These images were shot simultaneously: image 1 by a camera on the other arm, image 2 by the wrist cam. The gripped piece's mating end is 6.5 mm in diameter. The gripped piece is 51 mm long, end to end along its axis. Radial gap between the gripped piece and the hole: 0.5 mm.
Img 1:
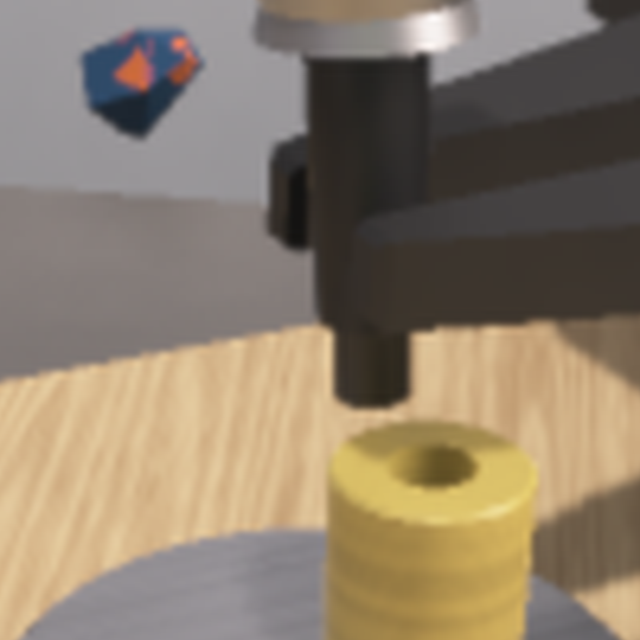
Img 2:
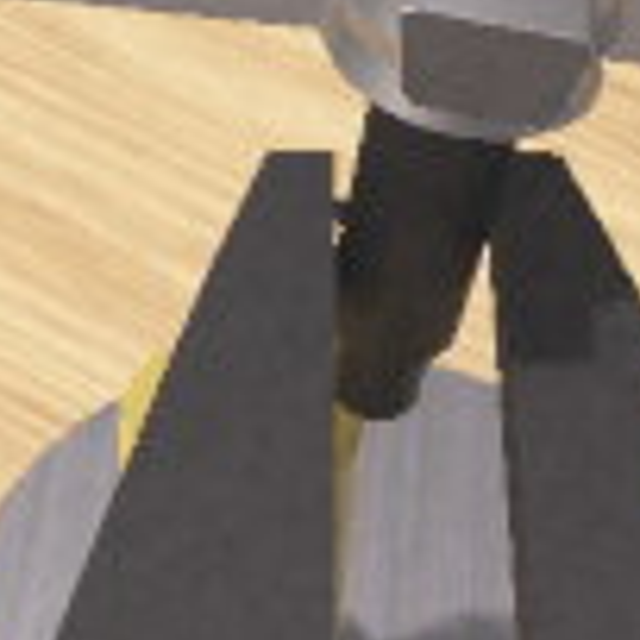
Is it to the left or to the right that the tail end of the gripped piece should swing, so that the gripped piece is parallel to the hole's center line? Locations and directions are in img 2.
left
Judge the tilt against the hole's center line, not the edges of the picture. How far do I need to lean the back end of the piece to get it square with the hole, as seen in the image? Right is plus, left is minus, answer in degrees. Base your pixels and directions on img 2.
-6°
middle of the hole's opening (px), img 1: [432, 466]
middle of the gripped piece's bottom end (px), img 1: [372, 396]
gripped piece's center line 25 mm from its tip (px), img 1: [367, 89]
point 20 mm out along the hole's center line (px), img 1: [446, 229]
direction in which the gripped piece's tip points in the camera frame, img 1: [0.06, 0.88, 0.47]
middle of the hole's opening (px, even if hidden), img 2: [243, 410]
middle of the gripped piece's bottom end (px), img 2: [372, 387]
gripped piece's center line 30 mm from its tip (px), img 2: [465, 39]
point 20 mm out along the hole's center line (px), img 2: [258, 189]
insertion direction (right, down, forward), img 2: [-0.09, 0.75, 0.65]
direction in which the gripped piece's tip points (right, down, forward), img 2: [-0.19, 0.74, 0.64]
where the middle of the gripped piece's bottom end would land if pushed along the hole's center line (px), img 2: [369, 412]
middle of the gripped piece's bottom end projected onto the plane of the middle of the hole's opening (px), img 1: [371, 422]
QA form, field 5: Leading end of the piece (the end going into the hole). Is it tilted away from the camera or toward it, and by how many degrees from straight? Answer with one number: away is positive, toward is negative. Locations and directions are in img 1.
-5°
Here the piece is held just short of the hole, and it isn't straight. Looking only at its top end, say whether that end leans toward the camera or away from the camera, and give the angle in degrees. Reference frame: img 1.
Away from the camera, 5°
